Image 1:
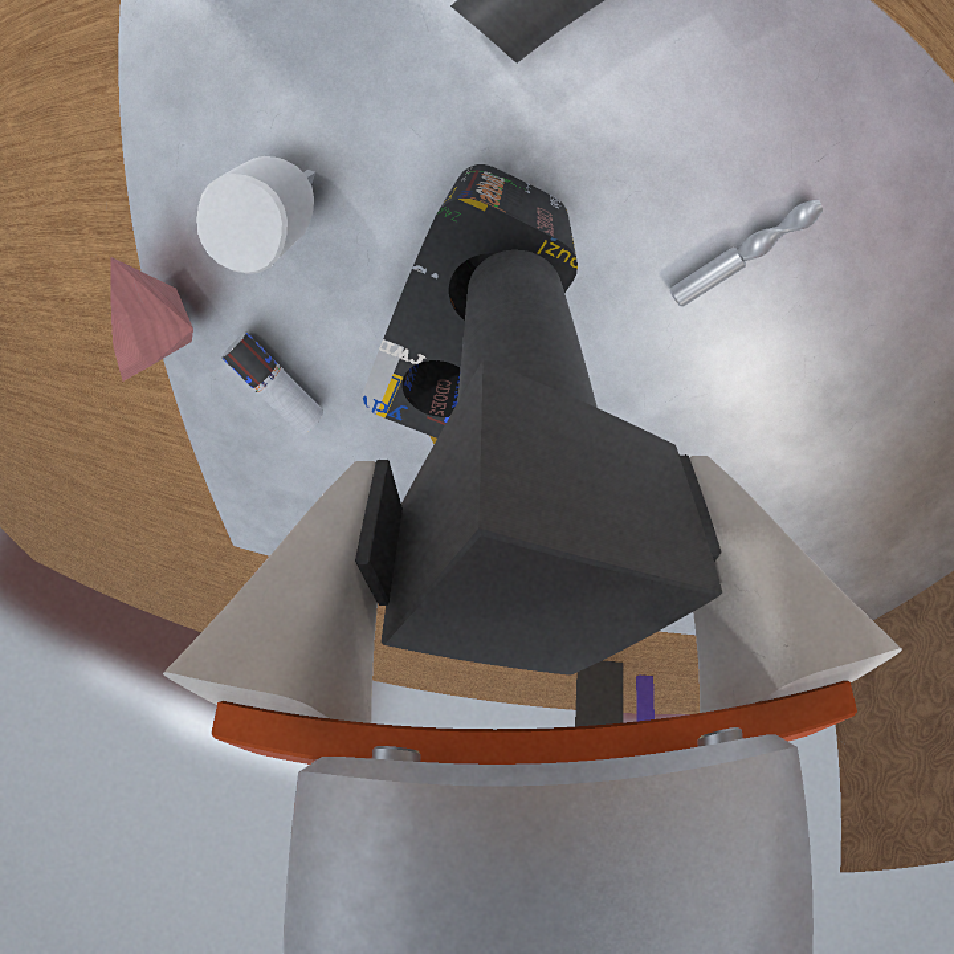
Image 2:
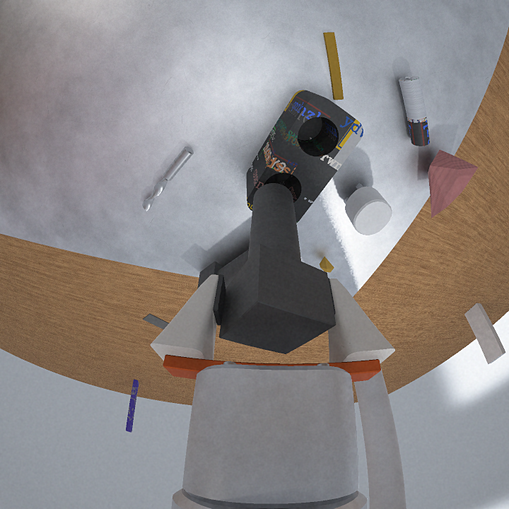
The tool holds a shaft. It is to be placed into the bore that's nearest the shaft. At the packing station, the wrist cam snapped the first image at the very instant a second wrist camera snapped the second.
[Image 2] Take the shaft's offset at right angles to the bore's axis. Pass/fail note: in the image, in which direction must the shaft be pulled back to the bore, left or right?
Right
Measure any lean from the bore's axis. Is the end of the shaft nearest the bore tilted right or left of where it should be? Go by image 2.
right
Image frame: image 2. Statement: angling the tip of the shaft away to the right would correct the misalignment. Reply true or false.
false
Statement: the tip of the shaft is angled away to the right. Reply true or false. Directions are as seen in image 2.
true
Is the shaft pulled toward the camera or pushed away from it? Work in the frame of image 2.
pushed
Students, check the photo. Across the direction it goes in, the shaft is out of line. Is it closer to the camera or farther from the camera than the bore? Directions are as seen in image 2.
Farther
